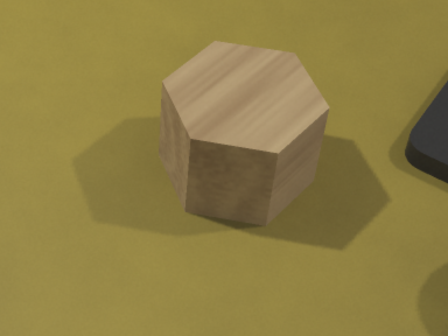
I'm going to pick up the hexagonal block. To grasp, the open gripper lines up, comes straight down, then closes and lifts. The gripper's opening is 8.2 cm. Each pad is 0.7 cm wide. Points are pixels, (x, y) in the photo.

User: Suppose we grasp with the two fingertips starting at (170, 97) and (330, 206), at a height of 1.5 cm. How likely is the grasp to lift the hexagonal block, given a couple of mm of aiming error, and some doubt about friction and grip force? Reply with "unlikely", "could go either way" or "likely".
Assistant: likely
